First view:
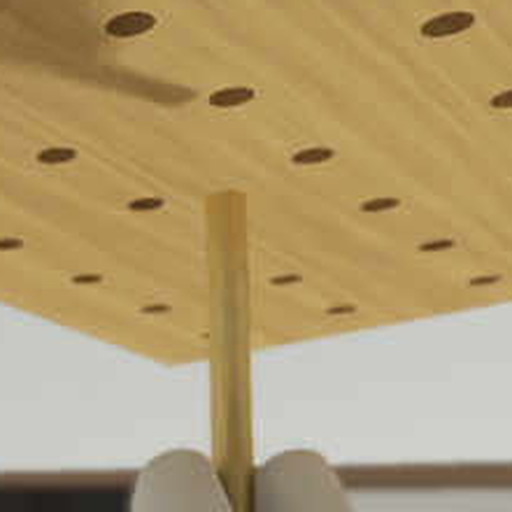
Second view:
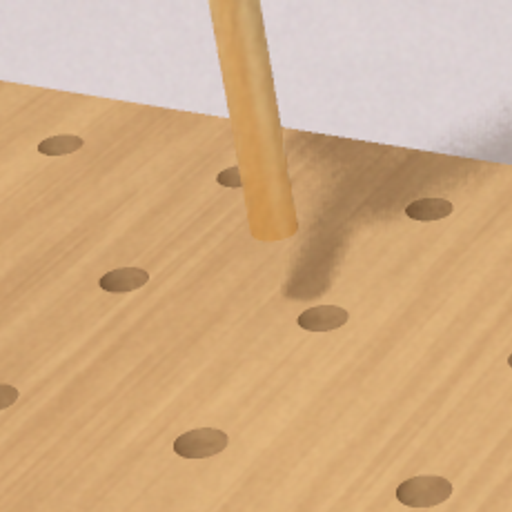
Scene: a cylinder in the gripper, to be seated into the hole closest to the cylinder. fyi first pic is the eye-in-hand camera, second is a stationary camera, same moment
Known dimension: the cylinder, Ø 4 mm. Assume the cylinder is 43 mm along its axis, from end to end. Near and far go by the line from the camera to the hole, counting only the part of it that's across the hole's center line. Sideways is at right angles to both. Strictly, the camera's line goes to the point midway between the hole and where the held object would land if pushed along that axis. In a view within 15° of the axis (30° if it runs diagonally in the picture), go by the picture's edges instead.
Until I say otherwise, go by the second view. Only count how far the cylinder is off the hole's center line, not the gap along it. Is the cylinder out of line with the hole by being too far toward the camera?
Yes
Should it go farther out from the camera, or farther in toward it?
Farther out from the camera, 1 mm.
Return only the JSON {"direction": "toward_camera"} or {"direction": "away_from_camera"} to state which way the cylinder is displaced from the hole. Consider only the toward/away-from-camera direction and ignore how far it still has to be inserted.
{"direction": "toward_camera"}
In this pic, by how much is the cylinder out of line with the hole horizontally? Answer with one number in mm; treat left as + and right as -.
+3 mm
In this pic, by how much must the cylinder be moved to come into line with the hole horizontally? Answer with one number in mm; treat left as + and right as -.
-3 mm
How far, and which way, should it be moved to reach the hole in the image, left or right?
3 mm right
